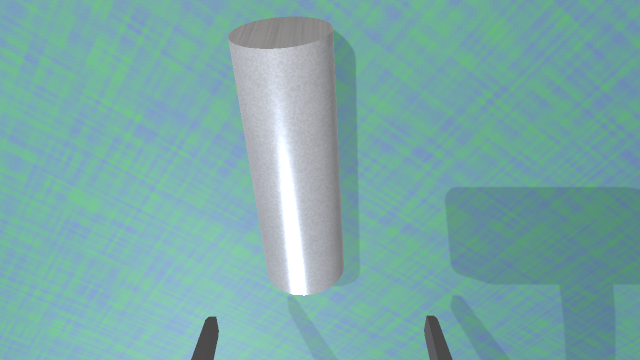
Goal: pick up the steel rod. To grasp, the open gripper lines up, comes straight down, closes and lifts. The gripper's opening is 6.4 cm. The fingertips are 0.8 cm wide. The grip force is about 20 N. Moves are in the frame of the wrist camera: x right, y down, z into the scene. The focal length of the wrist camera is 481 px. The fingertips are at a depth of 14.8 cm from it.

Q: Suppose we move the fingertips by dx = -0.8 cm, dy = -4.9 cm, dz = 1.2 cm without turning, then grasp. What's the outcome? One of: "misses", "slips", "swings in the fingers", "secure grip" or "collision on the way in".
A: secure grip

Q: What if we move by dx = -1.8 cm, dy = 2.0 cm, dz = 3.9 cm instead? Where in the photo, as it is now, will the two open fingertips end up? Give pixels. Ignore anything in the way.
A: (193, 344) and (357, 343)

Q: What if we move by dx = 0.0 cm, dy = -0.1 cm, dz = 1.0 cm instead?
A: (224, 310) and (418, 309)
